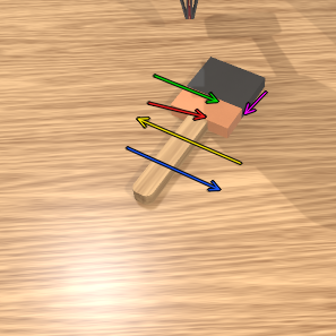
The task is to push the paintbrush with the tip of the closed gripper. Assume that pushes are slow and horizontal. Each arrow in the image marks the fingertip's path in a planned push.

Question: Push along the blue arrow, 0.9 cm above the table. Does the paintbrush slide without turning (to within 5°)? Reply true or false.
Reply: false
